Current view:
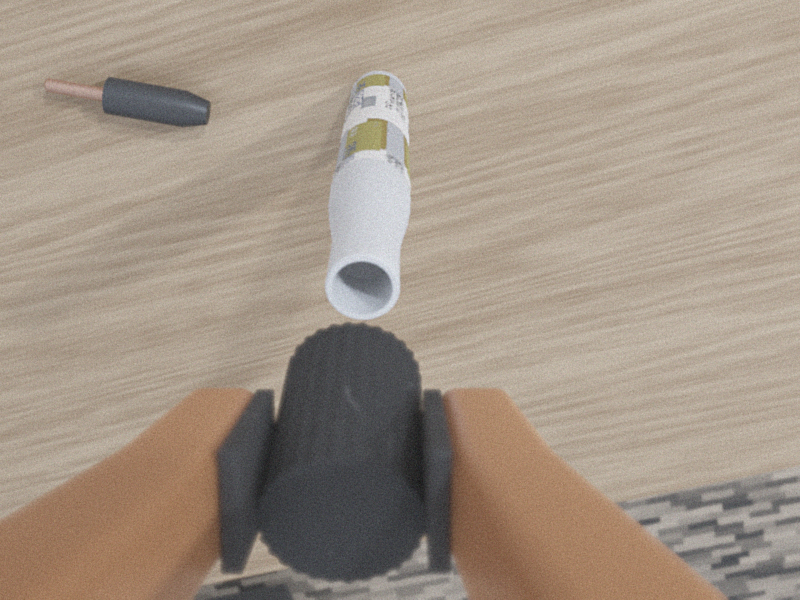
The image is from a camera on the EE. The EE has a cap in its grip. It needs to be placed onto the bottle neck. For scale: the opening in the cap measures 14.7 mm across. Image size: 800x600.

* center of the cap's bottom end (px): [353, 379]
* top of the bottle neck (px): [362, 288]
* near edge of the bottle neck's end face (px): [365, 254]
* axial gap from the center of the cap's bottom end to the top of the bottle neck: 26 mm
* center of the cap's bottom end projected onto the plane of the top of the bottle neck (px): [361, 292]
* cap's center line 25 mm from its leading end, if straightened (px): [342, 504]
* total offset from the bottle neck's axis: 1 mm
